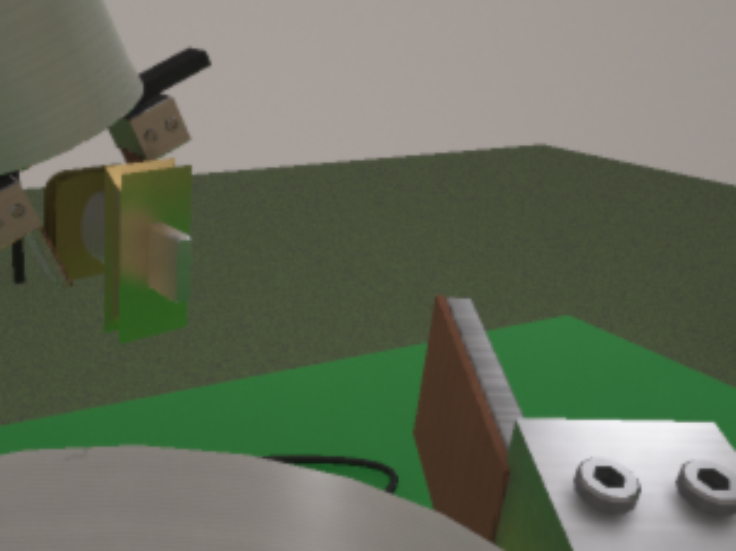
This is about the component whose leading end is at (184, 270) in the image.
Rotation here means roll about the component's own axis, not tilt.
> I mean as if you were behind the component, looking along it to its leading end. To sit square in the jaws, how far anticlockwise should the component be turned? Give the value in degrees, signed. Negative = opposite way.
-25

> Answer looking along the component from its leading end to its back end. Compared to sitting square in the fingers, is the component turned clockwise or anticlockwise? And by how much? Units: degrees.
Clockwise, 25°
